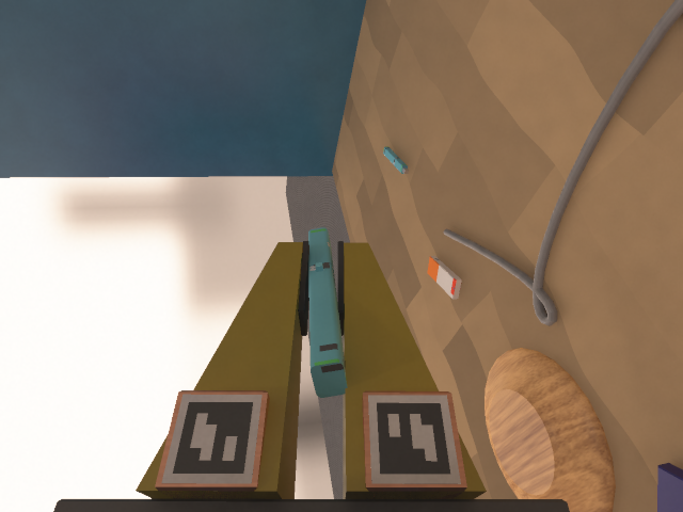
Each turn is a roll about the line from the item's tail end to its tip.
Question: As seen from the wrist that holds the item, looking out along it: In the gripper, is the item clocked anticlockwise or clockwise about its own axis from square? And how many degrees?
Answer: 9° anticlockwise

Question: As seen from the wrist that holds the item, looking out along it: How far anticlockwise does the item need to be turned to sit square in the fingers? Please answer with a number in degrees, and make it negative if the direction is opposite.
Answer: -9
